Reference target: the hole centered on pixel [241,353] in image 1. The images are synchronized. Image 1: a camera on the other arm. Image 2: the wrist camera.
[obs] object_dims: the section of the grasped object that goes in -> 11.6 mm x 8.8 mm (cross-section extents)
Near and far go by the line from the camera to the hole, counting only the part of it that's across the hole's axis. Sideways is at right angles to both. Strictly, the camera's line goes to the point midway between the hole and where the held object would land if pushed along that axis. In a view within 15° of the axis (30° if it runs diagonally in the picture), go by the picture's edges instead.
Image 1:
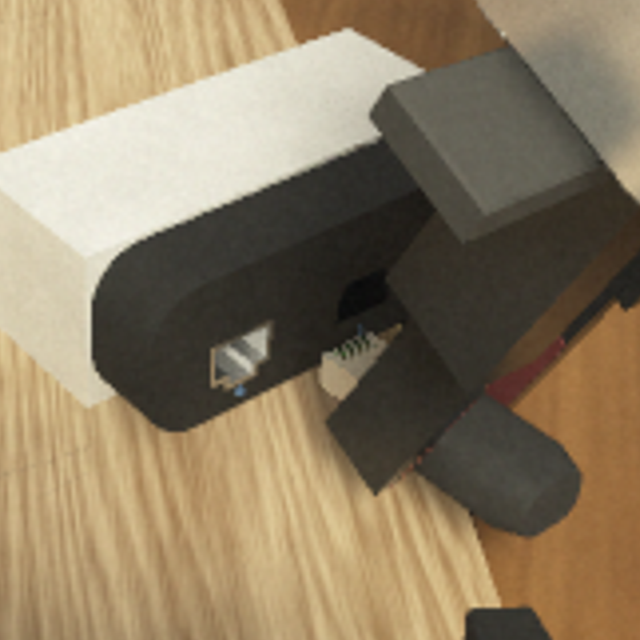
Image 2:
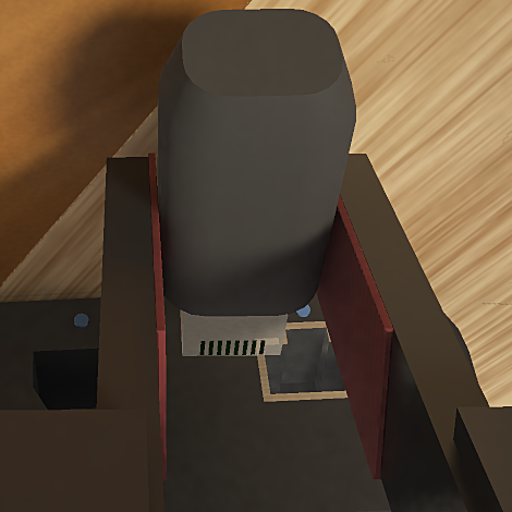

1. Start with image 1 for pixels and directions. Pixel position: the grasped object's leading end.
(344, 358)

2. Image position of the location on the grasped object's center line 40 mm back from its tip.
(509, 473)

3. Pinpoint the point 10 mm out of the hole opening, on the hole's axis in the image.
(277, 382)

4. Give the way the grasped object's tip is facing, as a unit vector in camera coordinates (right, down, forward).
[-0.62, -0.45, 0.65]

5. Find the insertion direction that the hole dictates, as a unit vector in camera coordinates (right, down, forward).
[-0.62, -0.48, 0.62]

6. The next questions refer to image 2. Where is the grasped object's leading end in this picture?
(229, 331)

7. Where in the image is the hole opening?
(312, 367)

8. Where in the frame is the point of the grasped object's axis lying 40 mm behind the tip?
(253, 123)

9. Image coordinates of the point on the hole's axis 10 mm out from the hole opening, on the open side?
(321, 327)

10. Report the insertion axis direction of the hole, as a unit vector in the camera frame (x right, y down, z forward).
[0.04, 0.68, 0.73]

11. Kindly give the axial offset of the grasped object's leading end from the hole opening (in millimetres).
14 mm

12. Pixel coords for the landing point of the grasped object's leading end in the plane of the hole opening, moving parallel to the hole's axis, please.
(224, 387)

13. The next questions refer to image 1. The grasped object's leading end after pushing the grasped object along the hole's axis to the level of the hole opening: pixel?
(292, 319)

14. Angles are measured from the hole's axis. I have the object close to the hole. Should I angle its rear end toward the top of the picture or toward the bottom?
Bottom

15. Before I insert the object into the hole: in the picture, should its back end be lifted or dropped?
Dropped

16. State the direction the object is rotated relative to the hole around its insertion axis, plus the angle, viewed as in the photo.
clockwise, 2°

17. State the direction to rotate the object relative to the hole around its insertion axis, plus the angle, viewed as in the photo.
counterclockwise, 2°

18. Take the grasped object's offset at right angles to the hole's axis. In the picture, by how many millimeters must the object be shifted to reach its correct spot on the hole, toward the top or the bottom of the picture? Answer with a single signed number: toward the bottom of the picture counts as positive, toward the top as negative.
+10 mm

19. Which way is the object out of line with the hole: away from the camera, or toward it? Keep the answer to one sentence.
It is out of line away from the camera.

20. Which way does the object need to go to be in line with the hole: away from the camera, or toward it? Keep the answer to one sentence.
It needs to go toward the camera.

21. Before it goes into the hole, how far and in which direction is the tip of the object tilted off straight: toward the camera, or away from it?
2° away from the camera

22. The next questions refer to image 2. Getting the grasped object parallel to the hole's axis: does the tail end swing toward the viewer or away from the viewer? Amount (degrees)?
Away, 2 degrees

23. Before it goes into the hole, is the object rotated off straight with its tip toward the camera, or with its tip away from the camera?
It's rotated with its tip away from the camera.

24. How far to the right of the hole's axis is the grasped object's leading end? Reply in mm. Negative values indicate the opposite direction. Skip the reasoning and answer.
-11

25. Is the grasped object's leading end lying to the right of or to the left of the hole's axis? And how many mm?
Left, 11 mm
